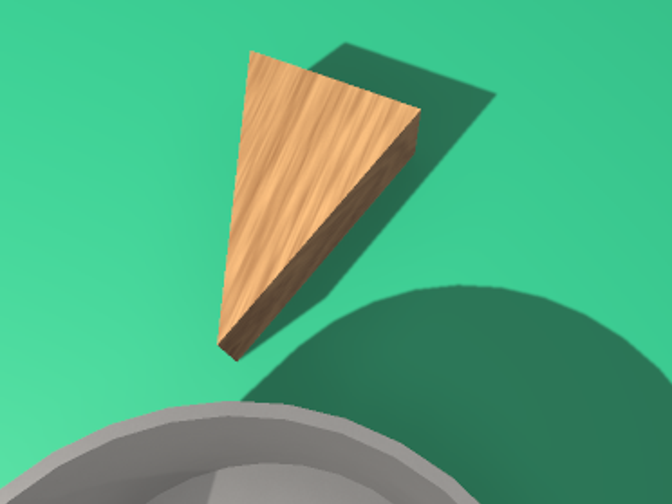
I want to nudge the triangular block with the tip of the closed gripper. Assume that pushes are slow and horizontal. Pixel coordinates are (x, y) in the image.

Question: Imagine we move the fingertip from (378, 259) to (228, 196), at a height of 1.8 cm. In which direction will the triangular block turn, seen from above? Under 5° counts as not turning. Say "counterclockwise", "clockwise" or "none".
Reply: clockwise
